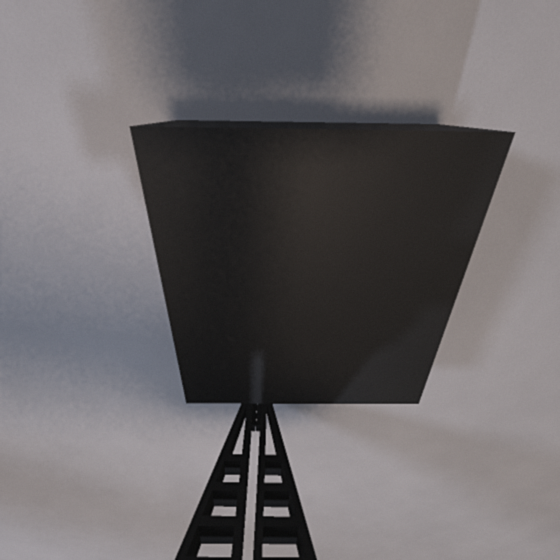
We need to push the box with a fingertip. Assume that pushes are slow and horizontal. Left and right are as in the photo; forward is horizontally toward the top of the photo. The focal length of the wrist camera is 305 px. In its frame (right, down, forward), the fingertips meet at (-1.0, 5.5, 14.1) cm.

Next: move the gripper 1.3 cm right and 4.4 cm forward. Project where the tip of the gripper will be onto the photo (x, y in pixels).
(285, 322)

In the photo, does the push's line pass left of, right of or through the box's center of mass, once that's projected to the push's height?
Through it

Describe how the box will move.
It slides along with almost no turn.

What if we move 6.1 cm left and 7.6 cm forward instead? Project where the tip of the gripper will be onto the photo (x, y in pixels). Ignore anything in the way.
(69, 249)
